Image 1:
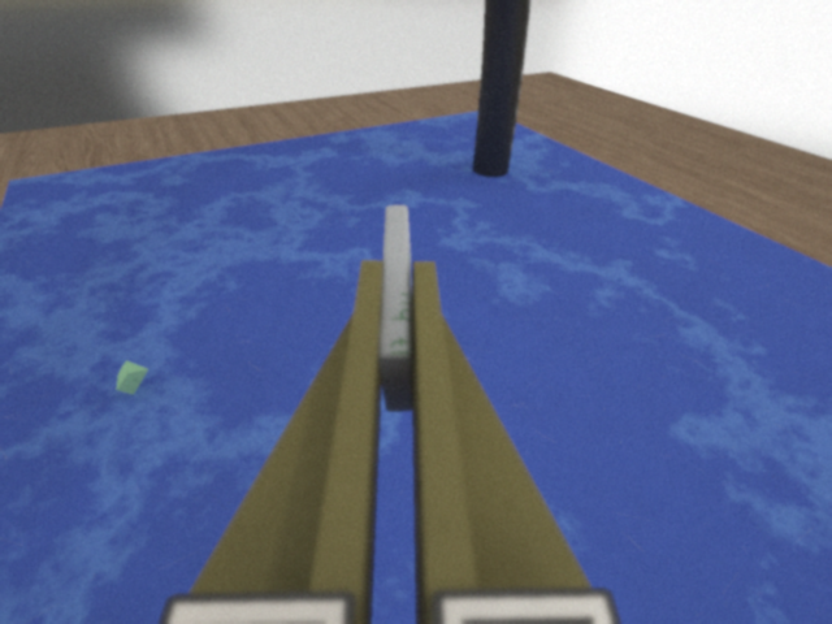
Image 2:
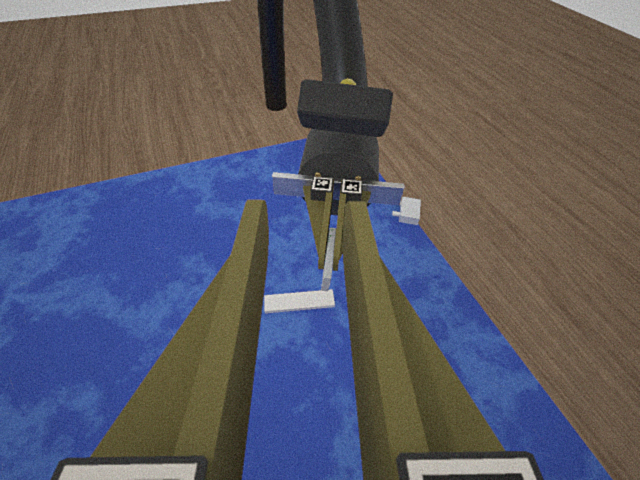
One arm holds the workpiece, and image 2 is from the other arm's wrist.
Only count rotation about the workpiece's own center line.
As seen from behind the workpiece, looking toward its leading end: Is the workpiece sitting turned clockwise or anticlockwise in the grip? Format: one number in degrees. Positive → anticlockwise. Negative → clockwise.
5

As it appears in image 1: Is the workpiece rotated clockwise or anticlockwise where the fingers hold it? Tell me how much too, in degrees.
5° anticlockwise
